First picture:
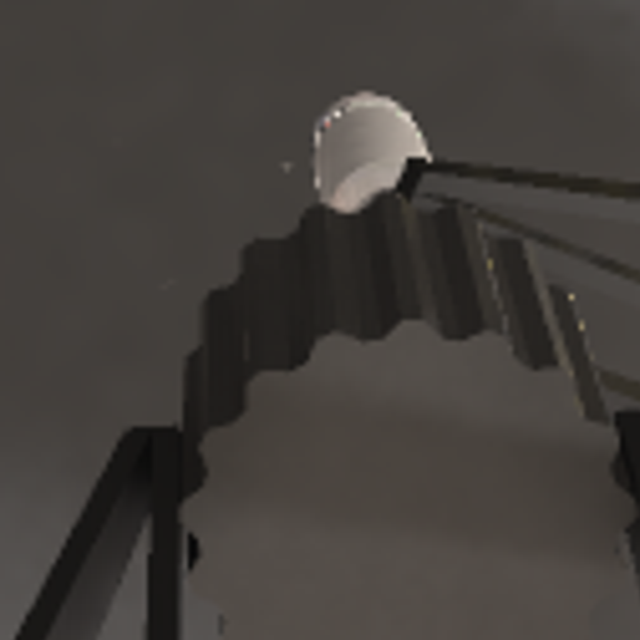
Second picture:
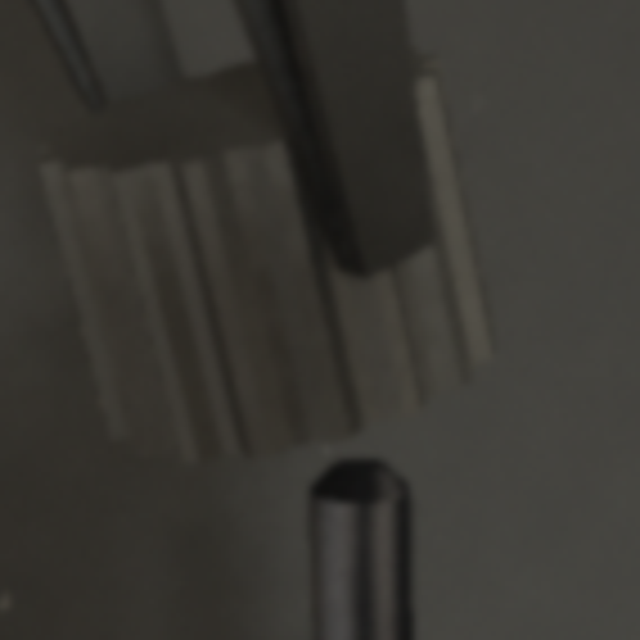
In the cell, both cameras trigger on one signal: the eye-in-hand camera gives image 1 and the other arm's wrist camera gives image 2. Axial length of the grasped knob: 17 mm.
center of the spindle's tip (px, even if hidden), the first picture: (425, 319)
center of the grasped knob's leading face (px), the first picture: (386, 380)
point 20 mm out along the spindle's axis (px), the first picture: (456, 409)
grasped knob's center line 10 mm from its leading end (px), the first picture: (399, 465)
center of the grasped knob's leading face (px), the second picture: (299, 376)
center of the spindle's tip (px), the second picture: (359, 464)
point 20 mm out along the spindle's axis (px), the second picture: (350, 121)
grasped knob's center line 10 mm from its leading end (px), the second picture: (261, 215)
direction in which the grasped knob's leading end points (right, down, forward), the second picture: [0.23, 0.93, 0.28]
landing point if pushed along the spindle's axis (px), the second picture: (302, 459)
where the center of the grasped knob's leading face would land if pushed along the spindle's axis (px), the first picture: (380, 358)

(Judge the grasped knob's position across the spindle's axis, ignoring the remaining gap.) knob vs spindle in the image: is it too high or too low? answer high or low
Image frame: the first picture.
low

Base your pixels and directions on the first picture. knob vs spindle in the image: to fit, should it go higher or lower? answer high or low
high

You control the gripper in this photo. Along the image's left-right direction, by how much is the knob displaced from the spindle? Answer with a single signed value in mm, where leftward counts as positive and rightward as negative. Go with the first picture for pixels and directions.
+3 mm

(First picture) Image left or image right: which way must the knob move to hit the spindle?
Image right

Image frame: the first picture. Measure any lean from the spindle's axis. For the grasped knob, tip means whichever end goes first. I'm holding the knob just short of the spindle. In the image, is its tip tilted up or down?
Up

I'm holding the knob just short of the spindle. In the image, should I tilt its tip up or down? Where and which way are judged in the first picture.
Down
